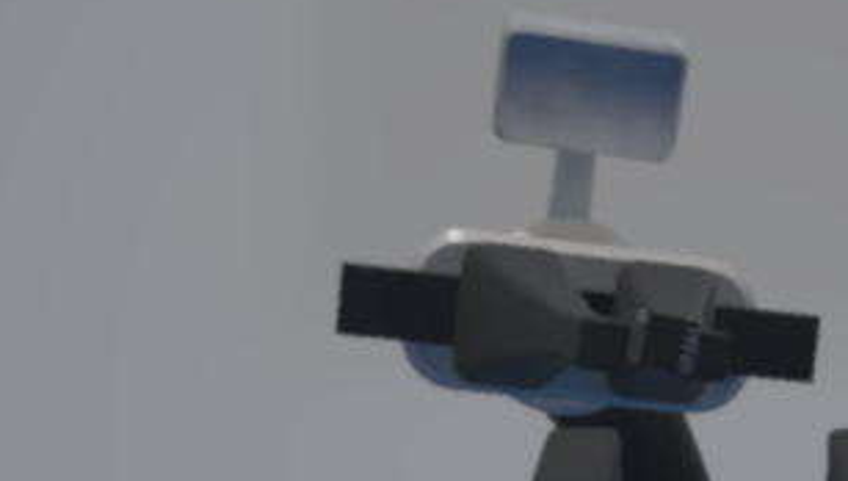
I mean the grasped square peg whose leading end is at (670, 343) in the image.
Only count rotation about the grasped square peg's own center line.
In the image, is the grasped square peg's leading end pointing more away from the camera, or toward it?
toward
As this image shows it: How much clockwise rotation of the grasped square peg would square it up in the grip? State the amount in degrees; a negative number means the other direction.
-5
